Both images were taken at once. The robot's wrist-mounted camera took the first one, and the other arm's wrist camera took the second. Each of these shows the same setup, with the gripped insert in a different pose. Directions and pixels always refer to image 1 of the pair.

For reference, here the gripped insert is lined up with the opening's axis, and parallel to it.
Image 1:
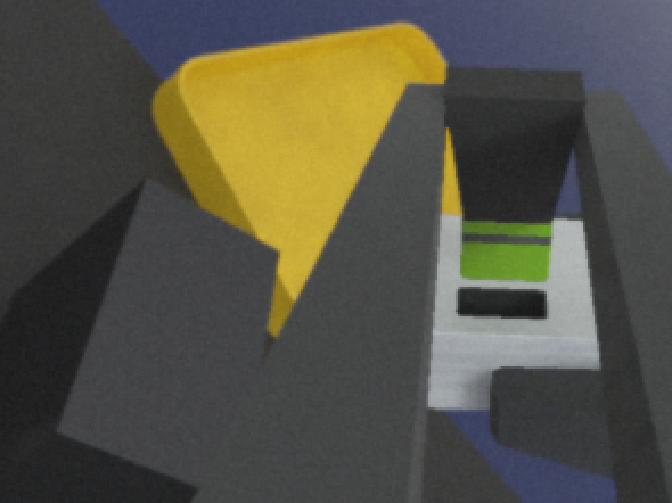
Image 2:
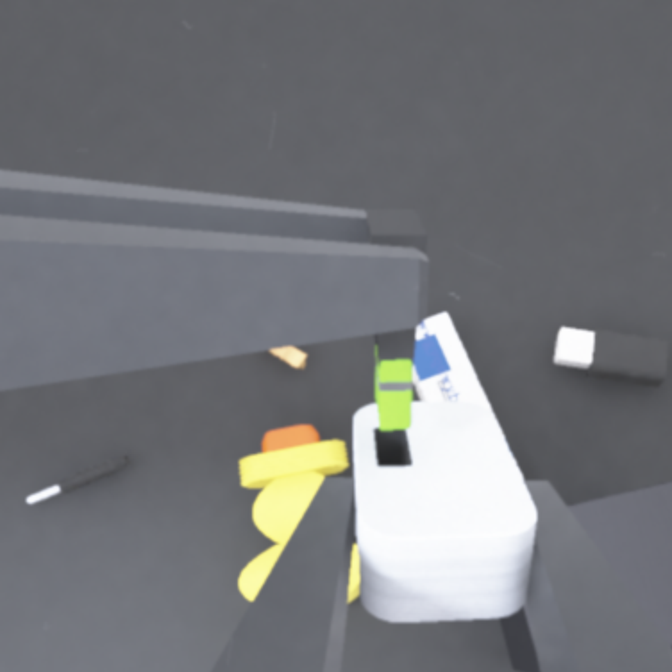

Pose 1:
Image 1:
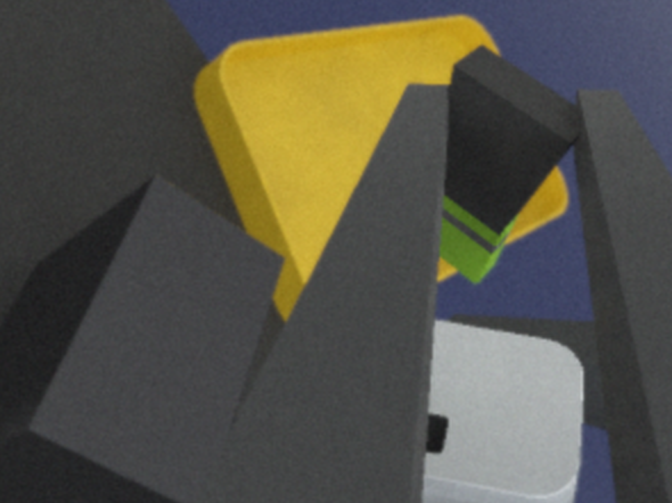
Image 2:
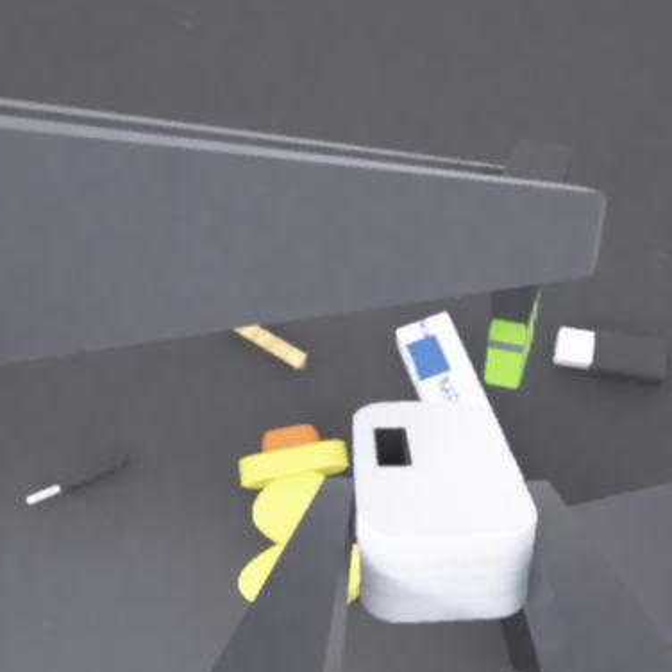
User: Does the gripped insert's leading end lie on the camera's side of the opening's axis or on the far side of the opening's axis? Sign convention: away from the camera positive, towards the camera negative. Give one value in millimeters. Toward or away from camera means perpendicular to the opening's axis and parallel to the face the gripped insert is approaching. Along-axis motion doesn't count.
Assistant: +18.3
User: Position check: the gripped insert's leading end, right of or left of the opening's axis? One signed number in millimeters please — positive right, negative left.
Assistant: +6.6
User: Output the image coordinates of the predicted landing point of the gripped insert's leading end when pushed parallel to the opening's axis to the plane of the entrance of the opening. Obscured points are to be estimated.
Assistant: (445, 329)
